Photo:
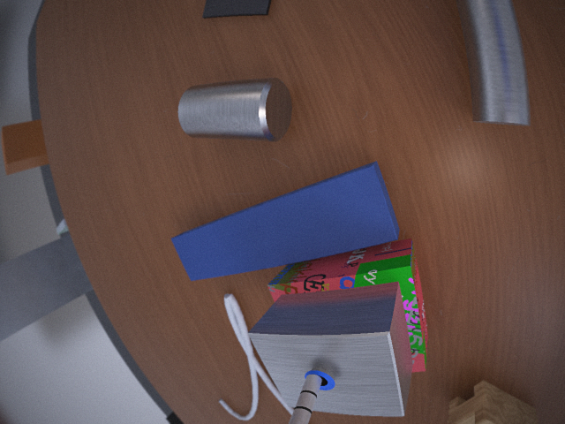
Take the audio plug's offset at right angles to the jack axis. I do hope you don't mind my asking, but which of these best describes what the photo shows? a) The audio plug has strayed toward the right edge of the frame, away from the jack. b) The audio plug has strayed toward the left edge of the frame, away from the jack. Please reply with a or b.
b

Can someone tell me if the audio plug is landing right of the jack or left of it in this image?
It's landing left of it.

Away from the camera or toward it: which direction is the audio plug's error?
Toward the camera.

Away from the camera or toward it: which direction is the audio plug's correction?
Away from the camera.

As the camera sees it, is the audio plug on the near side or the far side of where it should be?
the near side

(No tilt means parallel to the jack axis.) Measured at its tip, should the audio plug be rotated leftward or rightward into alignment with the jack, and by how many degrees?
Rightward, 8°

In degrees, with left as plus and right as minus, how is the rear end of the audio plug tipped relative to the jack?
-8°
